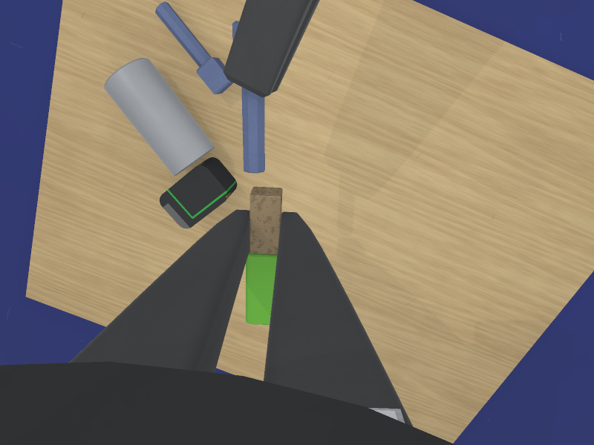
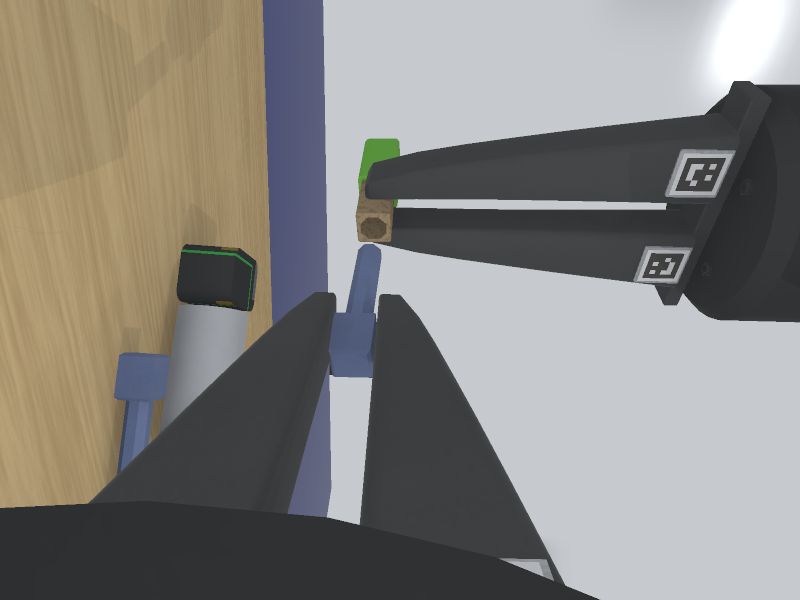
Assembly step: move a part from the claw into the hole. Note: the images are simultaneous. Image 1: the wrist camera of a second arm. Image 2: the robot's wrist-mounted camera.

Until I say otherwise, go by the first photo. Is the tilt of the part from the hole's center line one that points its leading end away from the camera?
no
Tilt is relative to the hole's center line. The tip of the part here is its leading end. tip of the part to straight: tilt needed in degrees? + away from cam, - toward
+2.0°
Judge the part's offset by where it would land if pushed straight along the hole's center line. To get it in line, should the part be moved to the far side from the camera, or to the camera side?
To the camera side, 1 mm.
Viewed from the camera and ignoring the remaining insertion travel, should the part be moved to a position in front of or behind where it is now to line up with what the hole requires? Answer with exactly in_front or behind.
in_front
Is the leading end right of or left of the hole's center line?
left
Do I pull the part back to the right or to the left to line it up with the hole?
right
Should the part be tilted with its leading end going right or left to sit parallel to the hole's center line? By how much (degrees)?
1.4 deg left
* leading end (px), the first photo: (254, 171)
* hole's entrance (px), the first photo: (266, 191)
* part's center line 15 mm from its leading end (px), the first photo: (253, 132)
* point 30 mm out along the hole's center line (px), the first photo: (268, 113)
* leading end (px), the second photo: (370, 252)
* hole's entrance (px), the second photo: (373, 228)
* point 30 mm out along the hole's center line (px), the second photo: (366, 281)
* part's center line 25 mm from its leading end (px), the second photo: (361, 300)
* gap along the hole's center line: 8 mm
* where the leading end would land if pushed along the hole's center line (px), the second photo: (371, 240)
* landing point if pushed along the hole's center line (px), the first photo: (254, 189)
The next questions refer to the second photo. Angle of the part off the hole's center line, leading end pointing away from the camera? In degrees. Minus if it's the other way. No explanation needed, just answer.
-1.8
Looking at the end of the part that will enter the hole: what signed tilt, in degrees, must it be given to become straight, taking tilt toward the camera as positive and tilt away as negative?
-1.8°
